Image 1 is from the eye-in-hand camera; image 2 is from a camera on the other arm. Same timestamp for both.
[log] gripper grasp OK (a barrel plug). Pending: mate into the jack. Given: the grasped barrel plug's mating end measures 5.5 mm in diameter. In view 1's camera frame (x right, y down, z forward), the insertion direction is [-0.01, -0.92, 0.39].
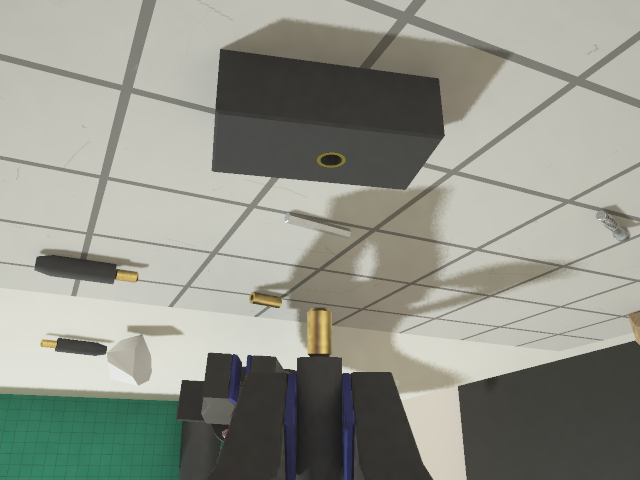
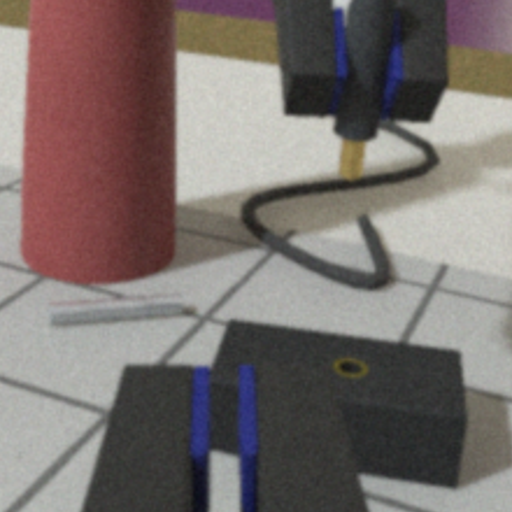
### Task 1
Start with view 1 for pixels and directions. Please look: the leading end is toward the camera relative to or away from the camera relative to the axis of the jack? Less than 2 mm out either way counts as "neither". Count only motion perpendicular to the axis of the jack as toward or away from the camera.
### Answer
Toward
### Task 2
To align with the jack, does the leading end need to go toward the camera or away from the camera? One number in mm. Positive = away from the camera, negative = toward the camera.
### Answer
8.8
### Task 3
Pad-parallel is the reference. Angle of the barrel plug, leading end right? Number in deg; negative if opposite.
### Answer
0
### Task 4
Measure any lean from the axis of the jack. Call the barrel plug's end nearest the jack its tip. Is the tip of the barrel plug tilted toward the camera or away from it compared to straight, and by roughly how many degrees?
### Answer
Toward the camera, 8°
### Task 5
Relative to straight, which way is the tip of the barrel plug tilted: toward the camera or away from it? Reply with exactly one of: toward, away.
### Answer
toward
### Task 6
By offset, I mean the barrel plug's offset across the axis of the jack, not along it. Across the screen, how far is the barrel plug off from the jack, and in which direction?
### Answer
3.2 mm to the left
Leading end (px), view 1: (319, 308)
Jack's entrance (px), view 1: (331, 160)
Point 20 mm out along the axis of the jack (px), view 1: (332, 227)
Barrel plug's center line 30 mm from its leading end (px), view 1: (319, 448)
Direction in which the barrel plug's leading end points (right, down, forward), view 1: [0.00, -0.97, 0.25]
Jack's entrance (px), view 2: (350, 367)
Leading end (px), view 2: (349, 175)
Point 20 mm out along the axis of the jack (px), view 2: (359, 289)
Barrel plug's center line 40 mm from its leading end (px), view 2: (371, 7)
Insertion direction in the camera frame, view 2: [-0.06, 0.95, 0.31]
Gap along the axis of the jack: 44.1 mm
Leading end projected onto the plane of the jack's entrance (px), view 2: (331, 348)
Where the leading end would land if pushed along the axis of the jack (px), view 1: (319, 142)
